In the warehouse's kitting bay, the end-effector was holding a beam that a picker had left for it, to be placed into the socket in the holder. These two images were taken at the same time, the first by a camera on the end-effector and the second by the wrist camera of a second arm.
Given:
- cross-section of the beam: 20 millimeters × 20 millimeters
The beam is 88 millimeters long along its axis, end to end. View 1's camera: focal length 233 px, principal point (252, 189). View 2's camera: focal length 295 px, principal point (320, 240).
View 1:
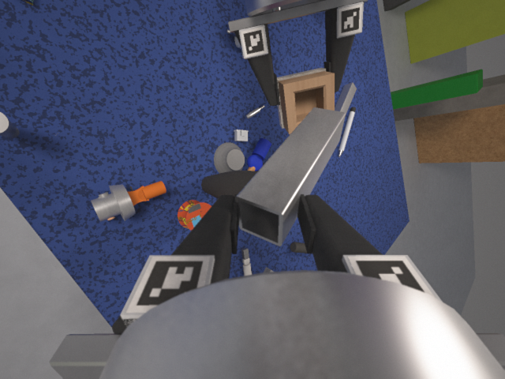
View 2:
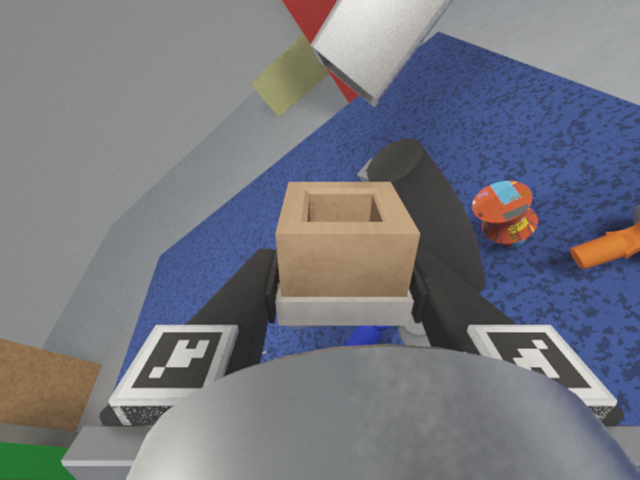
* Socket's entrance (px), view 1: (310, 105)
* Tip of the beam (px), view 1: (326, 125)
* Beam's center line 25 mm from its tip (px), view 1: (312, 144)
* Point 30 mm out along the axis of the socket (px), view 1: (324, 115)
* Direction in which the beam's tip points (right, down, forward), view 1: [0.50, -0.60, 0.63]
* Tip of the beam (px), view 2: (346, 79)
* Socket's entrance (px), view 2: (343, 203)
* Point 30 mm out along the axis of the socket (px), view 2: (347, 92)
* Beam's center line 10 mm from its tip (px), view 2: (371, 42)
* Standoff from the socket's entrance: 32 mm
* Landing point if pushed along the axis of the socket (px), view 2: (341, 196)
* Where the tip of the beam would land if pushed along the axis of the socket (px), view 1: (310, 113)
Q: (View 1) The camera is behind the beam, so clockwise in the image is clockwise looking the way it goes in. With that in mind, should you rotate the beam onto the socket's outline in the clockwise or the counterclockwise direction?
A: Rotate it in the counterclockwise direction.
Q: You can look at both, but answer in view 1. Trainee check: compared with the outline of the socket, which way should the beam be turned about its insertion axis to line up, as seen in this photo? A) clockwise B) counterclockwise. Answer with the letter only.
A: B
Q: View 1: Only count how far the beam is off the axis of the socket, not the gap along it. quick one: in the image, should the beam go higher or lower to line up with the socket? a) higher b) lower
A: a
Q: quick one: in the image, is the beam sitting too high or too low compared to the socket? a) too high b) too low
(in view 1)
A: b
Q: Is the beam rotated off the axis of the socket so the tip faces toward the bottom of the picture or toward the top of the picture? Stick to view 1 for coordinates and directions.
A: Up
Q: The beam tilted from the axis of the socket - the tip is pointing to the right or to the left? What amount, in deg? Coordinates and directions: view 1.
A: Right, 34 deg
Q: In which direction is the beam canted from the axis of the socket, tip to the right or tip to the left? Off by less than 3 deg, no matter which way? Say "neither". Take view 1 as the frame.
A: Right
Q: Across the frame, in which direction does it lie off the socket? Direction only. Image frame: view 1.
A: right
